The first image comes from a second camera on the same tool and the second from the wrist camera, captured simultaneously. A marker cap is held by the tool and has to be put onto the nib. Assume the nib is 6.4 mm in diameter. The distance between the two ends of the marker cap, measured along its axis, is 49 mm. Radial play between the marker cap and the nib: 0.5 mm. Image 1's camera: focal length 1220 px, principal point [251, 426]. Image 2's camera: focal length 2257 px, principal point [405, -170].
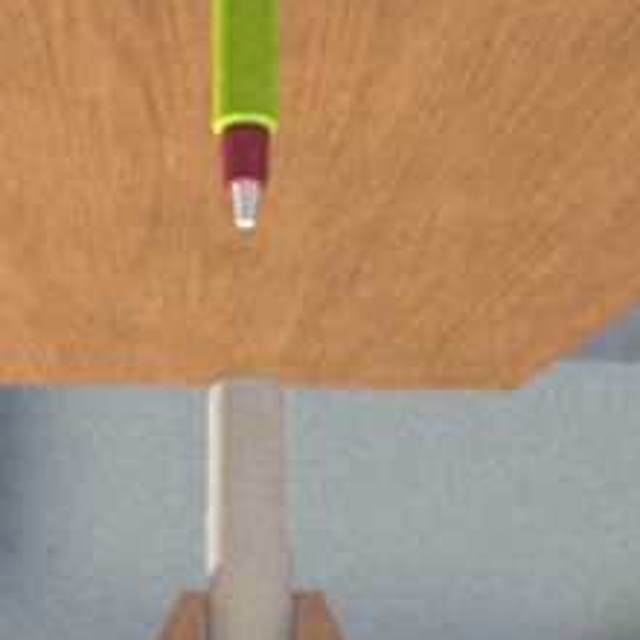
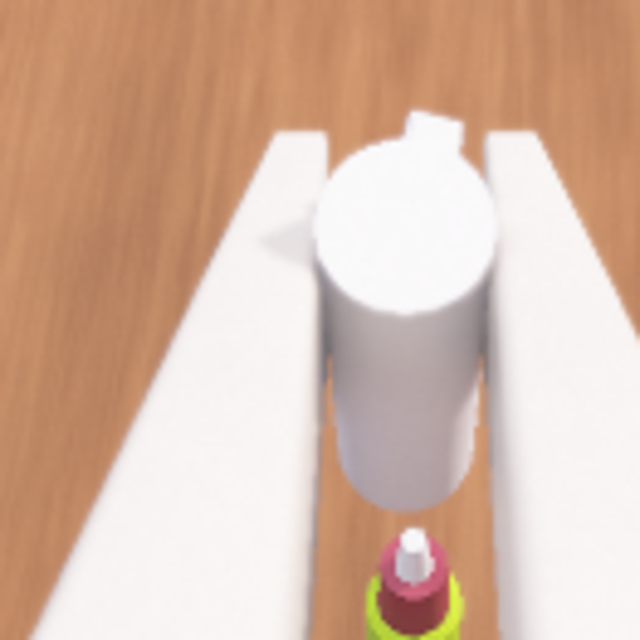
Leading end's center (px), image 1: [251, 390]
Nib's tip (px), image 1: [245, 223]
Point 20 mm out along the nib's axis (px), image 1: [245, 376]
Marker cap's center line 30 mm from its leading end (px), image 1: [251, 632]
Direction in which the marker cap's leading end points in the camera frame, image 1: [0.00, -0.93, 0.36]
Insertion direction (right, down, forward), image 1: [0.00, -0.99, 0.17]
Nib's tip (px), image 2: [414, 540]
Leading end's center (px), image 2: [405, 444]
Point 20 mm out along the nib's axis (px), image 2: [414, 430]
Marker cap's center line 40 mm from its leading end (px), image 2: [405, 275]
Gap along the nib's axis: 22.1 mm
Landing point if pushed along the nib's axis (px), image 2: [405, 566]
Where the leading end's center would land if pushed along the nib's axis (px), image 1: [251, 217]
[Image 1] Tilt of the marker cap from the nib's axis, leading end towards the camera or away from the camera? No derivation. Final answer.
Away
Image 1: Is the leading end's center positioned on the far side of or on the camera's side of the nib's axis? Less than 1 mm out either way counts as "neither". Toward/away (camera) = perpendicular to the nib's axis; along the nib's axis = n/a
Camera's side
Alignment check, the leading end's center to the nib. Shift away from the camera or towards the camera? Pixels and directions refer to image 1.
Away
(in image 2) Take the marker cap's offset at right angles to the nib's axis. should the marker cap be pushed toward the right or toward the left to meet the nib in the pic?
toward the right
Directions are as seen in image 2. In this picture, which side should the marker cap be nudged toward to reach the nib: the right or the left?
It should be nudged toward the right.
